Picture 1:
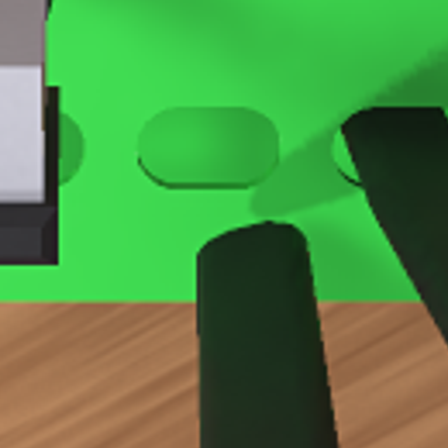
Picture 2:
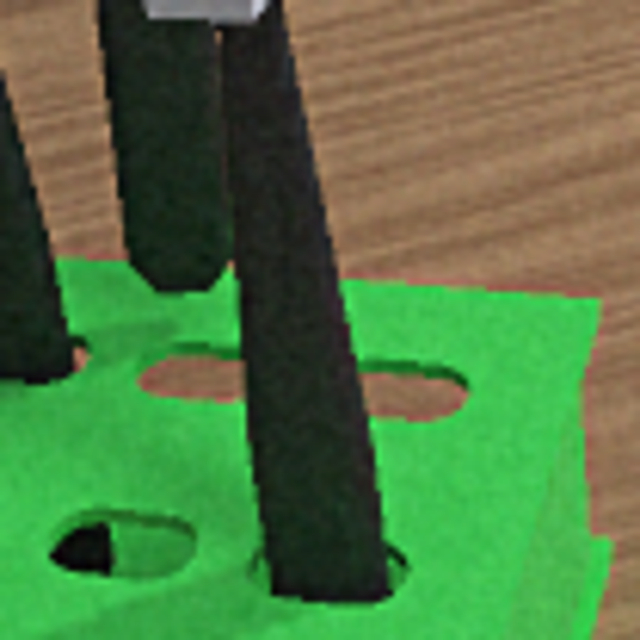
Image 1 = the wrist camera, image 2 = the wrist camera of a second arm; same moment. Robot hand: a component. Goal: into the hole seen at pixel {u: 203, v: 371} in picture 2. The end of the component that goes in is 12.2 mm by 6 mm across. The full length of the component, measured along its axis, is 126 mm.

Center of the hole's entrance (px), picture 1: (208, 148)
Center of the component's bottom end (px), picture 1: (250, 240)
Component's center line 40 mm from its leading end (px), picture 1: (266, 418)
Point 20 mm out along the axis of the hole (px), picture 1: (222, 218)
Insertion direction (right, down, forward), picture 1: [0.00, -0.25, 0.97]
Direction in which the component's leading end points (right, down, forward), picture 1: [0.05, -0.25, 0.97]
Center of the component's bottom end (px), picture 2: (183, 283)
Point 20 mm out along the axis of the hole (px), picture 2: (178, 220)
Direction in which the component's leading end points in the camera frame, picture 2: [0.09, 0.81, 0.58]
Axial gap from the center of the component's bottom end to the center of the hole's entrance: 0.5 cm
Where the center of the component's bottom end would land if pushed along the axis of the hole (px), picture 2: (190, 319)
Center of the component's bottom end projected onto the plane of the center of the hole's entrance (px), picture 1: (246, 223)
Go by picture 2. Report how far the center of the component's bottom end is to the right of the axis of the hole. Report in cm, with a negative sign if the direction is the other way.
-0.1
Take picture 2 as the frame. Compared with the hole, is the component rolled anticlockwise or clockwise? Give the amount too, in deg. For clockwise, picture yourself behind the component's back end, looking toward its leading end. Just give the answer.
Anticlockwise, 17 deg
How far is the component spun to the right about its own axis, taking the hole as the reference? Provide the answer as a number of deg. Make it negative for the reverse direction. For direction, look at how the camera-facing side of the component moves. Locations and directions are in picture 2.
+17
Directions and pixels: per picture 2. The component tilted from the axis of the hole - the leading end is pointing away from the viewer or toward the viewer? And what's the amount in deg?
Away, 1 deg
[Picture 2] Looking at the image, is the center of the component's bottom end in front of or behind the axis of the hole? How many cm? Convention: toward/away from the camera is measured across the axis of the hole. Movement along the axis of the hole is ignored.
Behind, 1.0 cm
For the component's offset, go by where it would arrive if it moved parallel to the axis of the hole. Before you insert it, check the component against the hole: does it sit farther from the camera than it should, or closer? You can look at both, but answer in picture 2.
Farther
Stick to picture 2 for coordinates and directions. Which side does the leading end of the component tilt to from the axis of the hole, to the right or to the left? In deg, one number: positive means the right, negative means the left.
-3
